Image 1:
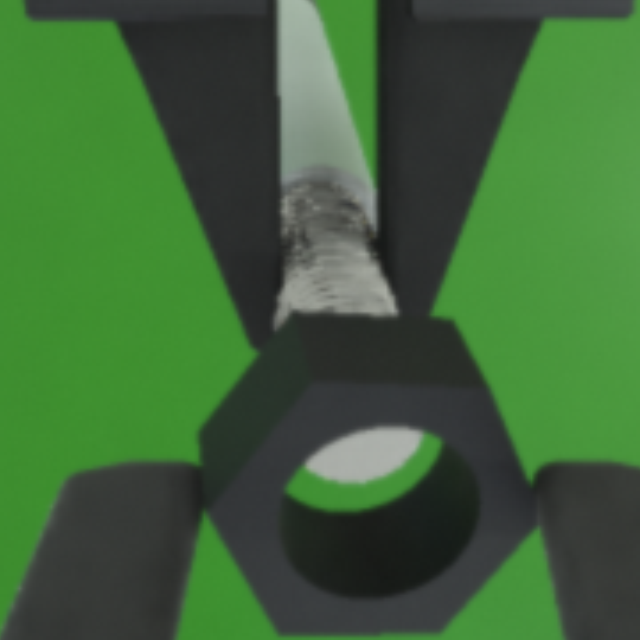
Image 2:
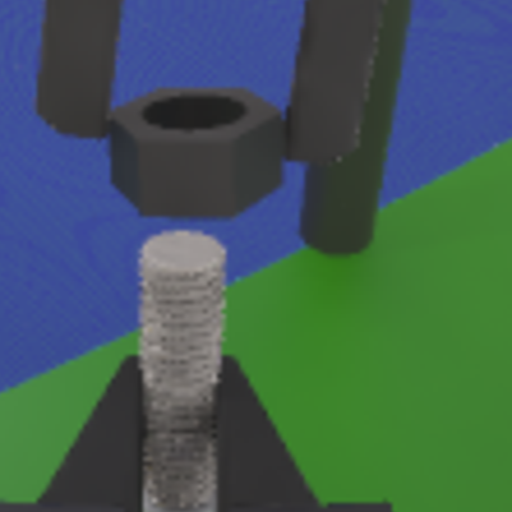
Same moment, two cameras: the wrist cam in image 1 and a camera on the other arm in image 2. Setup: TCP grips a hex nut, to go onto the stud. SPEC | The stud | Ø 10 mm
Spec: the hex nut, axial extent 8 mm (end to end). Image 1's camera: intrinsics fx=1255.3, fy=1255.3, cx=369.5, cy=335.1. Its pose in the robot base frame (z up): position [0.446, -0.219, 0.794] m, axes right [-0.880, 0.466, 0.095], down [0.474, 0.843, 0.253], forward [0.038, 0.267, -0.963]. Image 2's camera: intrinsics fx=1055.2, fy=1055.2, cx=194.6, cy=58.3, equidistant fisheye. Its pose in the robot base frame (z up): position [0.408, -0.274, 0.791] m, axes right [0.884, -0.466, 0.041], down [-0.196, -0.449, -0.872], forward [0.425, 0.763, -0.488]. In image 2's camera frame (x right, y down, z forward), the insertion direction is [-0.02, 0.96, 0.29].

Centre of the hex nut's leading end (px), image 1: [353, 433]
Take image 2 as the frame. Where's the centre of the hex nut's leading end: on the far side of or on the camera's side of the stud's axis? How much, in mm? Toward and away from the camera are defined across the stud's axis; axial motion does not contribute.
Camera's side, 5.8 mm
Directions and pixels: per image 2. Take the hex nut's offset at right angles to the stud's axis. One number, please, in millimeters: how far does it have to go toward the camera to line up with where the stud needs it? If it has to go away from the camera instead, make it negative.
-5.8 mm
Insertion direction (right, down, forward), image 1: [-0.11, -0.46, 0.88]
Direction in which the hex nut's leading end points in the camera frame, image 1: [-0.18, -0.45, 0.87]
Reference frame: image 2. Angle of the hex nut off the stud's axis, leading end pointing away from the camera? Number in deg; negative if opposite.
0
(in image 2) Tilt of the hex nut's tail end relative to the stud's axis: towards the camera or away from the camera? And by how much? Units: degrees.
0 degrees
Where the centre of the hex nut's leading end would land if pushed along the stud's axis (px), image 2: [195, 272]
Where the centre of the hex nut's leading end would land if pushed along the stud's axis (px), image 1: [338, 351]
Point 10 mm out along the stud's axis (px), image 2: [185, 168]
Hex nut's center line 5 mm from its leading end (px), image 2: [195, 143]
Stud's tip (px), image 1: [356, 425]
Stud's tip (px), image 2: [183, 248]
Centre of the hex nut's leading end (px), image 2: [197, 186]
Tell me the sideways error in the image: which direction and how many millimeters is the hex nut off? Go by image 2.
Right, 1.4 mm
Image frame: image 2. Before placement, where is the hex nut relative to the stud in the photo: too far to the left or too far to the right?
It's too far to the right.
